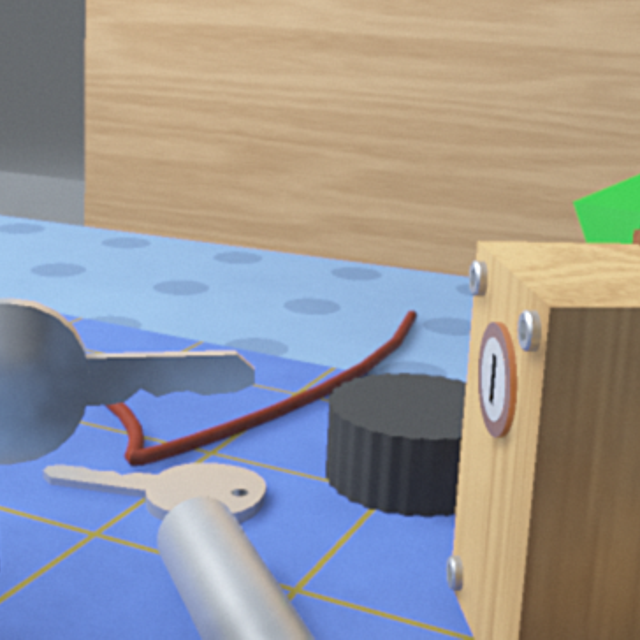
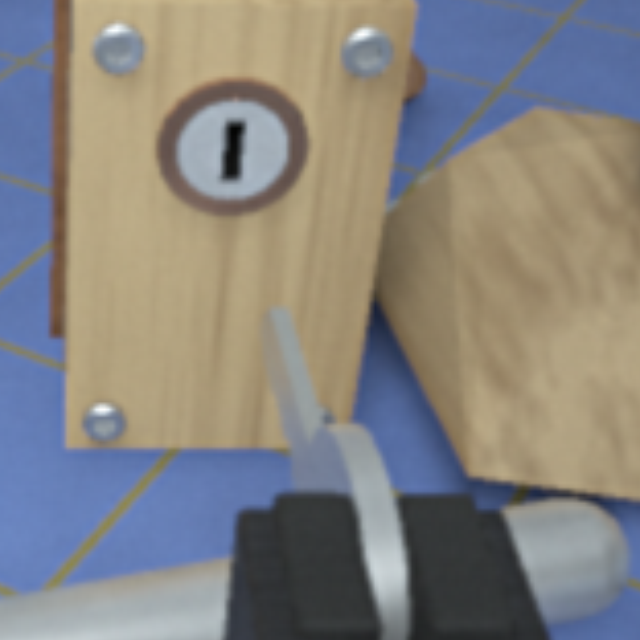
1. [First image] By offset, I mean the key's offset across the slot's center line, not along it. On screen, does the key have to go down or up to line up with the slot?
Down

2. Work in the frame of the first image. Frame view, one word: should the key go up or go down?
down

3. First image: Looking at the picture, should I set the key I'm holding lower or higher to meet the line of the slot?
lower

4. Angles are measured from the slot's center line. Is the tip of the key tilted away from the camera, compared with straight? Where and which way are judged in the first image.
Yes
